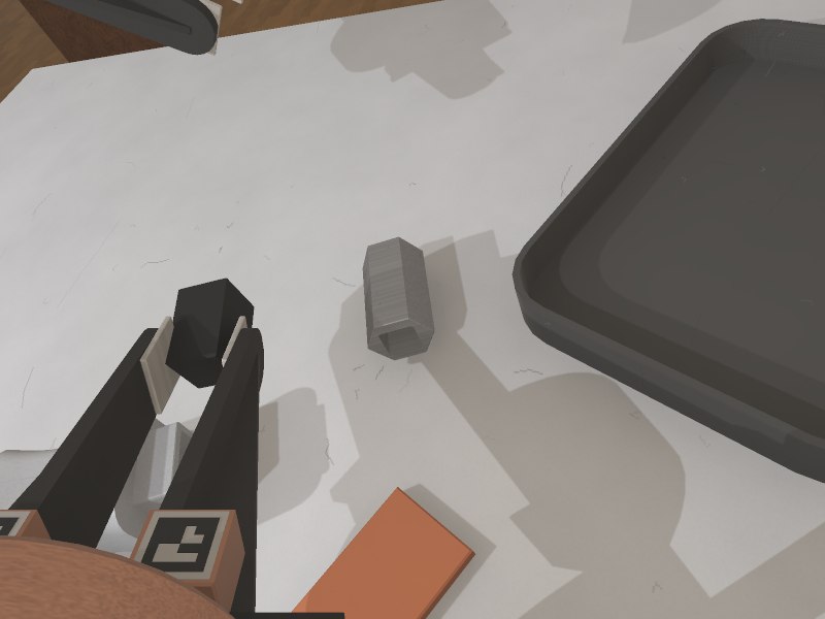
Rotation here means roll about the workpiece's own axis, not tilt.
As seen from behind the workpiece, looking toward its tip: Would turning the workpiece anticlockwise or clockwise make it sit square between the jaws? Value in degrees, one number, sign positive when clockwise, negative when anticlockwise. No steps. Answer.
+17
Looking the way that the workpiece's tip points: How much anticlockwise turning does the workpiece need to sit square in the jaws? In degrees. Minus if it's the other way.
-17
